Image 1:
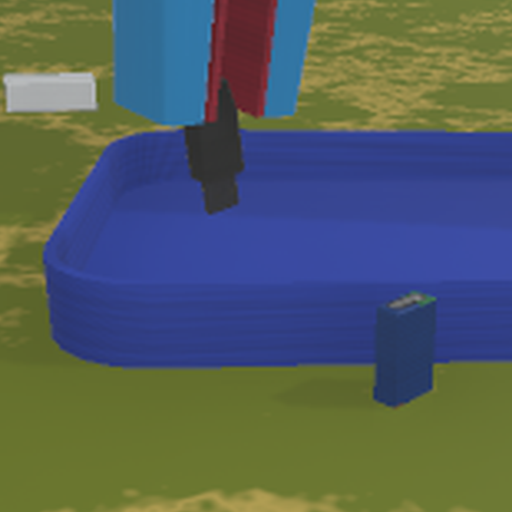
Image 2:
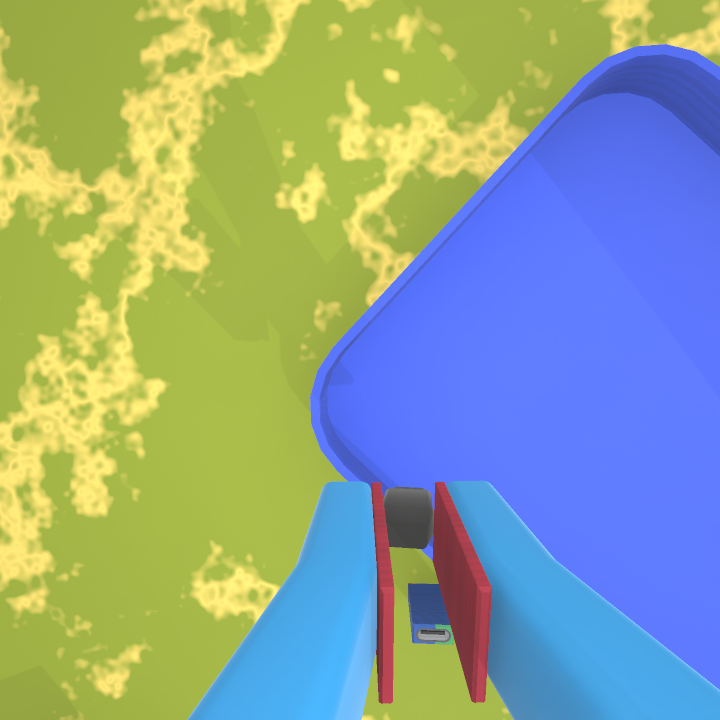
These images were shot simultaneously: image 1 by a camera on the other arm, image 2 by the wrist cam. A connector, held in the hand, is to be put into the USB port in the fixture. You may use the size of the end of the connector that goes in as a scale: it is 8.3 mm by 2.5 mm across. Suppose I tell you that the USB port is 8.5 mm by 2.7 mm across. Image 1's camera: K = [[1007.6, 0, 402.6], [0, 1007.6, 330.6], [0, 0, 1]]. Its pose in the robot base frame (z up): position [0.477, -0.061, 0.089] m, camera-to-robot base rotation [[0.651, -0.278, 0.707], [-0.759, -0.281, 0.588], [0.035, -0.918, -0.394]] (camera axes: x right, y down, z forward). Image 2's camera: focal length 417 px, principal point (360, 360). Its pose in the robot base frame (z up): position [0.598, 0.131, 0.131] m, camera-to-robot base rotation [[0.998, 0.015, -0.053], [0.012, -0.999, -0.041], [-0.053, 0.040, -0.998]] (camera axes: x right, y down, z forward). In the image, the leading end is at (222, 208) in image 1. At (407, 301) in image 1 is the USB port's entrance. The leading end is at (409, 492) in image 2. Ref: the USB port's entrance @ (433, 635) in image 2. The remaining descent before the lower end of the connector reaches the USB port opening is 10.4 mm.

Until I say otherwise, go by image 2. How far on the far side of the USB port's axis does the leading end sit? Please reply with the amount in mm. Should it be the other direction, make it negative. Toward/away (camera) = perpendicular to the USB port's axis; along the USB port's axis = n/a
-43.8
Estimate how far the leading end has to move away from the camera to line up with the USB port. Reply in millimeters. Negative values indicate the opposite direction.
43.8
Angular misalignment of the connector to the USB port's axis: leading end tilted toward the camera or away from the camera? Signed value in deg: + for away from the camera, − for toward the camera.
3.4
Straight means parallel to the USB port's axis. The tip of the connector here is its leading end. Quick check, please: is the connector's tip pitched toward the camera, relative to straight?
No
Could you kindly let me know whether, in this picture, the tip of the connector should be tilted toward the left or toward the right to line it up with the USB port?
The tip should be tilted toward the left.
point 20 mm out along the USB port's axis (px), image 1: (411, 198)
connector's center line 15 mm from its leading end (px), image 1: (212, 135)
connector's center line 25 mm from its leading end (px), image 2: (405, 533)
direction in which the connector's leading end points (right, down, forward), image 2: [0.14, 0.00, 0.99]
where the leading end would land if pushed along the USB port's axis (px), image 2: (406, 478)
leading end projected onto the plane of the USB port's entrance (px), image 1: (224, 256)
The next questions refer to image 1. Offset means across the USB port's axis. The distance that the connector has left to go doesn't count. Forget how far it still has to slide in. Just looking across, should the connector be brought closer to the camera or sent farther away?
closer
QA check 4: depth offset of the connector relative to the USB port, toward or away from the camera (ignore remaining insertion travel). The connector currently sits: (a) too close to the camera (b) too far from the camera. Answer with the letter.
b
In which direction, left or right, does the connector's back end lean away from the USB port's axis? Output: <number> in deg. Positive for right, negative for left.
-5.4
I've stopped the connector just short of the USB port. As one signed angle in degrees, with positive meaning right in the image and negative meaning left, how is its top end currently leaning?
-5.4°
